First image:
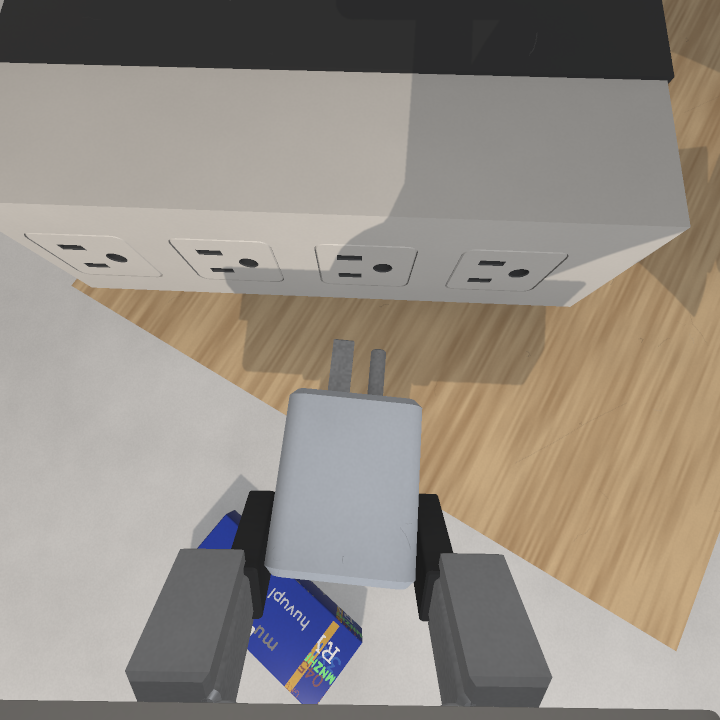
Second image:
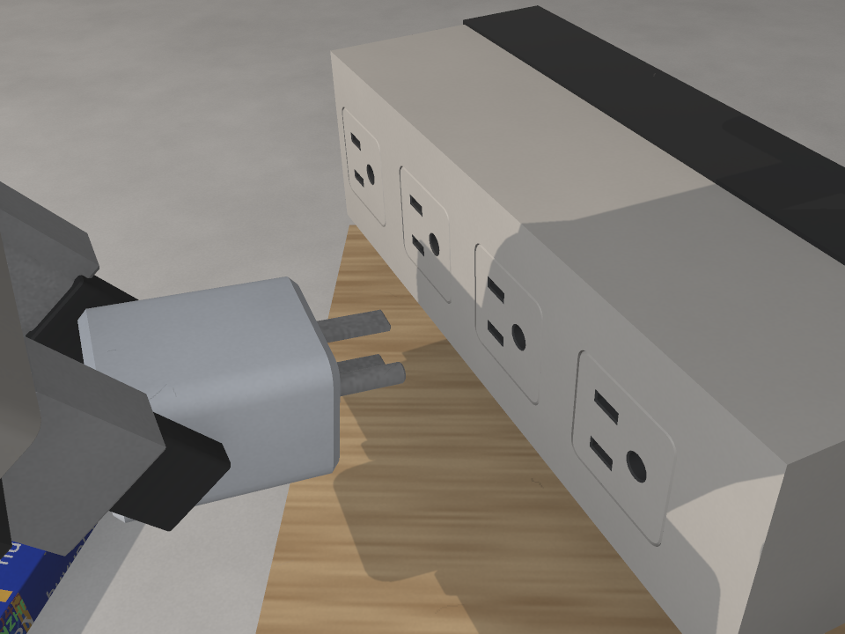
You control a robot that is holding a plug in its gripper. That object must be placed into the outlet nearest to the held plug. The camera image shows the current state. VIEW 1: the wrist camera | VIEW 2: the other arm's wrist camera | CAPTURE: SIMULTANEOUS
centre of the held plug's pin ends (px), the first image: (360, 349)
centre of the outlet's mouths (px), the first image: (365, 267)
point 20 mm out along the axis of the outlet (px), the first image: (362, 324)
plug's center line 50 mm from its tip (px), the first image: (344, 518)
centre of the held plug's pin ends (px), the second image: (393, 355)
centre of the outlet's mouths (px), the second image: (506, 323)
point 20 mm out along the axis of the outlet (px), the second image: (428, 348)
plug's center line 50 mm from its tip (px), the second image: (163, 402)
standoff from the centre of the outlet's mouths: 28.4 mm
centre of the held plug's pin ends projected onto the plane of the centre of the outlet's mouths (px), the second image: (505, 320)
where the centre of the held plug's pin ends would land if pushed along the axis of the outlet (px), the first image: (363, 266)
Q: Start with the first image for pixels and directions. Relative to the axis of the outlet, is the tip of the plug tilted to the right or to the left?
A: right
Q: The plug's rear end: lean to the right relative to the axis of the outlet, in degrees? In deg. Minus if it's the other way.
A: -3
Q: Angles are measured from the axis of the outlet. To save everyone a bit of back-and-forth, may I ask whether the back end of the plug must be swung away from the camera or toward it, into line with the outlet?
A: Away
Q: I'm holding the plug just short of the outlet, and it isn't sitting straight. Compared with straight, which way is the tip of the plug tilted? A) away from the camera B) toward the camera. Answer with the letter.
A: A
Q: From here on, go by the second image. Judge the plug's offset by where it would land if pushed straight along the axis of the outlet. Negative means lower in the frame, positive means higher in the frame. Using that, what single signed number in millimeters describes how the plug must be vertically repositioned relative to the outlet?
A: -0.8 mm
